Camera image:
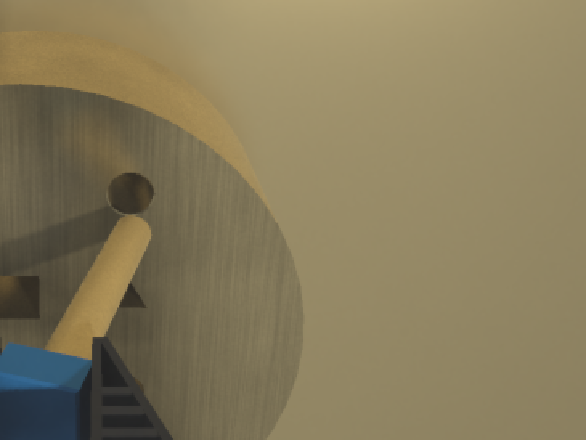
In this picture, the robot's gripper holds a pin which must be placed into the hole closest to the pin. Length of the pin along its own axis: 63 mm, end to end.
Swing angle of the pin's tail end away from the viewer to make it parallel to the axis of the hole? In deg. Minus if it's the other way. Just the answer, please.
0
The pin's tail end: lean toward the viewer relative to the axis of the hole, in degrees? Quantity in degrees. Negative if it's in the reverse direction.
0
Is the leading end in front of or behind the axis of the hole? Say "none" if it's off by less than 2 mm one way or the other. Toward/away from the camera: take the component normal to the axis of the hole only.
Behind
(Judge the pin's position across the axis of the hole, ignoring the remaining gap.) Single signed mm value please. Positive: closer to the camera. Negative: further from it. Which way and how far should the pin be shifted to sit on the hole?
4.4
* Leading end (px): (133, 231)
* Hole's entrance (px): (130, 194)
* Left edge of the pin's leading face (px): (115, 230)
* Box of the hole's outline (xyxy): [107, 173, 153, 214]
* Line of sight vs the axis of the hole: 26°
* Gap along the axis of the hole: 1.11 cm
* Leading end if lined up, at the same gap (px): (132, 215)
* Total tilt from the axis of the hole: 18°
